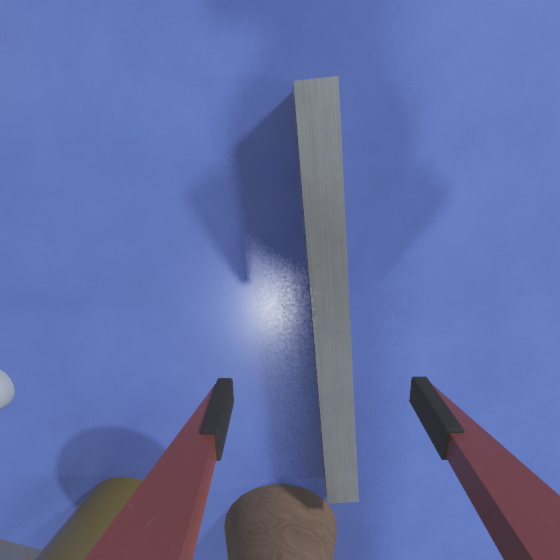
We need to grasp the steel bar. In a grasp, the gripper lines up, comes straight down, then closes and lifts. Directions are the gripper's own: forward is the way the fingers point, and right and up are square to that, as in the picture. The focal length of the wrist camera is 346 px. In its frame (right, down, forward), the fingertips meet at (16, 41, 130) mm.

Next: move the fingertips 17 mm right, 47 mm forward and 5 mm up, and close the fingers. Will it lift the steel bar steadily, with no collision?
No

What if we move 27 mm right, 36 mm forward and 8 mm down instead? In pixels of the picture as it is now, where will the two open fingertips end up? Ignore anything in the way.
(301, 359) and (439, 358)

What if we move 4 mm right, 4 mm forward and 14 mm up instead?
(242, 350) and (419, 348)

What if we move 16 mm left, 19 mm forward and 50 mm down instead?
(211, 459) and (351, 458)

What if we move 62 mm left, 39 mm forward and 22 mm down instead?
(124, 383) and (254, 382)

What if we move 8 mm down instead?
(233, 407) and (406, 406)

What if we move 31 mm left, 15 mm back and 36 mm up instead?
(119, 316) and (334, 314)

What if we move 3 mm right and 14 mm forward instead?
(244, 371) and (404, 369)
